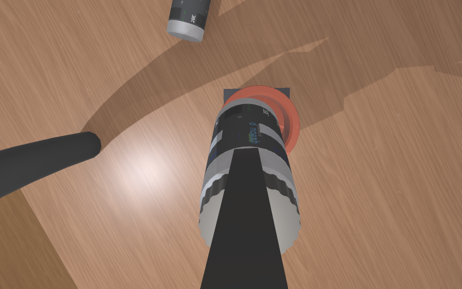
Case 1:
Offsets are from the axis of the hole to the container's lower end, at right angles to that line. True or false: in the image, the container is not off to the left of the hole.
False
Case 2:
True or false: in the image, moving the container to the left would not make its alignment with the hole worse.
False
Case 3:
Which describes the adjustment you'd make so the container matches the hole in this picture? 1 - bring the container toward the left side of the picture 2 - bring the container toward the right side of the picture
2
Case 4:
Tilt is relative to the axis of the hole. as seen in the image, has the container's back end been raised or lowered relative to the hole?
it's been lowered.
